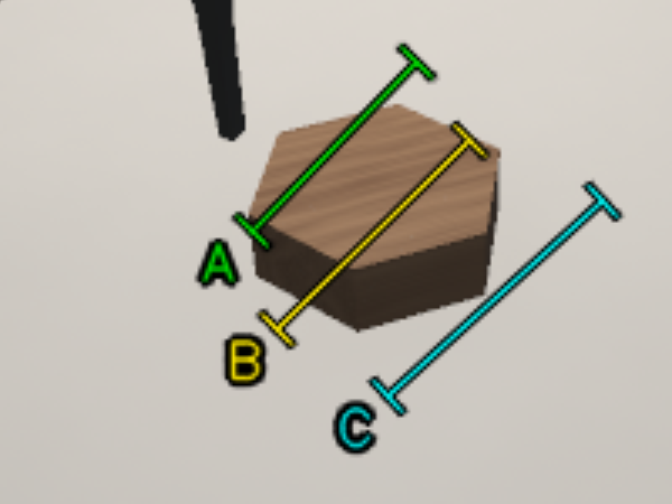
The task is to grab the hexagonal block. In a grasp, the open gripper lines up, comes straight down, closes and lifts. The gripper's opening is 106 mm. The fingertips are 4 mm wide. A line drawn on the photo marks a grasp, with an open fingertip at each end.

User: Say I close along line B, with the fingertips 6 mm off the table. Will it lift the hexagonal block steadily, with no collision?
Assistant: Yes.
